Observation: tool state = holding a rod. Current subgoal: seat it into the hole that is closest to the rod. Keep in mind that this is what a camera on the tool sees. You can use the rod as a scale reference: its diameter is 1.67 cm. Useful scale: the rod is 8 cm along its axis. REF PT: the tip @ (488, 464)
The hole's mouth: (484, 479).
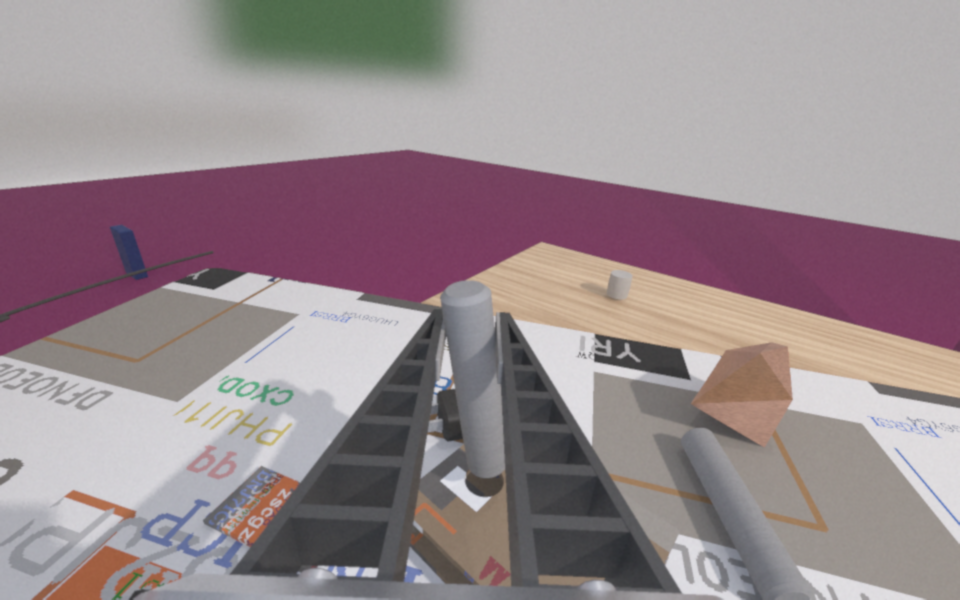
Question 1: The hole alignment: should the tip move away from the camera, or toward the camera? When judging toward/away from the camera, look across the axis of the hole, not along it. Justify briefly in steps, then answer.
Tip at (488, 464), hole at (484, 479)
Gap along the axis ≈ 12.0 mm
Pushed straight in, it lands at (486, 484)
Its miss has a component of 4.2 px toward the camera
Scale that way ≈ 2.0 px/mm
Offset = 4.2 / 2.0 = 2.1 mm
Final answer: Away
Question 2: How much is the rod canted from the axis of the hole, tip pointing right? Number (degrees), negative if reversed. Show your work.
Tip at (488, 464)
50 mm back along its center line: (474, 364)
If it were straight, that would be at (496, 364)
The difference has a component of 21.9 px left
At about 2.82 px/mm, that's 21.9 / 2.82 = 7.8 mm
Its top leans asin(7.8 / 50) = 9° that way, so its tip points right
Final answer: +9
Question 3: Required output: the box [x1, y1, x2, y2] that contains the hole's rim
[464, 463, 504, 497]
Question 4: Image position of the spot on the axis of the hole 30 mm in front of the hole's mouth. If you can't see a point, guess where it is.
(488, 427)
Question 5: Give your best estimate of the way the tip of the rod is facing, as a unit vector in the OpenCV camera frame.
[0.10, 0.89, 0.44]
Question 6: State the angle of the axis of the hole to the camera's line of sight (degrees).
40 degrees
